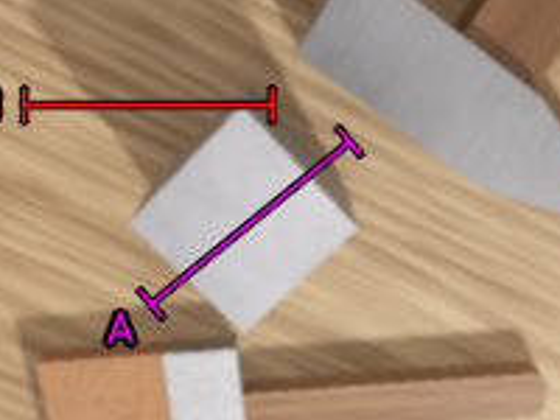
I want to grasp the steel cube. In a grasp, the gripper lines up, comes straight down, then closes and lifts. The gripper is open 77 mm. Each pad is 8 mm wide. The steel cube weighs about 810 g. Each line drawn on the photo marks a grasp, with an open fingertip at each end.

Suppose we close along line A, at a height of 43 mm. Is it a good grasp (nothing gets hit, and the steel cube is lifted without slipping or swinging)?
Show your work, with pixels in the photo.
Open fingertips: (151, 304) and (349, 141)
Way in: clear.
The fingers overlap it by 4 mm from their tips.
Width at the pads: 47 mm
Once gripped, the pads press on it about 5° from head-on.
Weight: about 810 g
Center of mass: (246, 205), 1 mm horizontally from the middle of where it's gripped
The pads can hold that.
Answer: Yes
